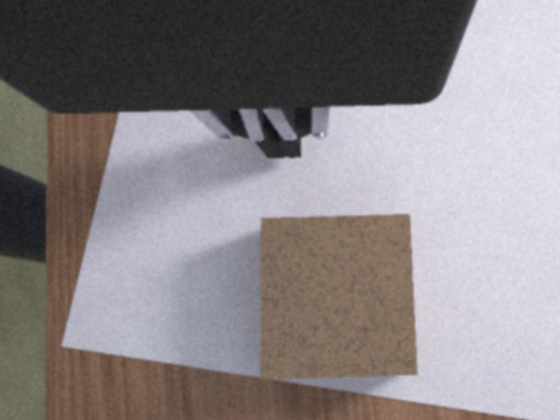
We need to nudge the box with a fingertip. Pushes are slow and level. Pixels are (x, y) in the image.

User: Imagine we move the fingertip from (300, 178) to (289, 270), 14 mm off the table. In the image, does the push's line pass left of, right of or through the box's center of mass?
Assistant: Left of it

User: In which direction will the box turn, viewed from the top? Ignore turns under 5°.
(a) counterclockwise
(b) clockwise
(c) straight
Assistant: a
